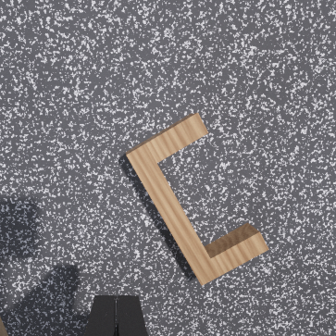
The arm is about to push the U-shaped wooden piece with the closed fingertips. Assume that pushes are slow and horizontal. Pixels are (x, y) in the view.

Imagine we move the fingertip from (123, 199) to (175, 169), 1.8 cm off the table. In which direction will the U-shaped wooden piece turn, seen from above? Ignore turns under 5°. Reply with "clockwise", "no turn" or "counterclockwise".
clockwise
